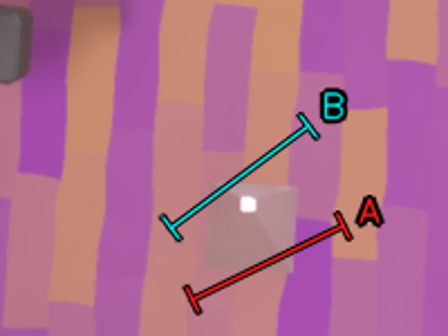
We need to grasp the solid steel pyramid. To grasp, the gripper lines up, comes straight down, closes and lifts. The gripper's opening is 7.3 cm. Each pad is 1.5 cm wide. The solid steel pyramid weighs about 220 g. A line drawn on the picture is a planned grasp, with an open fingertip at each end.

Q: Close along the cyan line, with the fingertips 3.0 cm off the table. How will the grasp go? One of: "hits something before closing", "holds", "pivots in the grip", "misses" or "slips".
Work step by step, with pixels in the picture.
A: Open fingertips: (171, 228) and (308, 126)
Way in: clear.
The fingers overlap it by 1.0 cm from their tips.
They meet a corner or a slope.
That's too steep for friction to hold.
Answer: slips
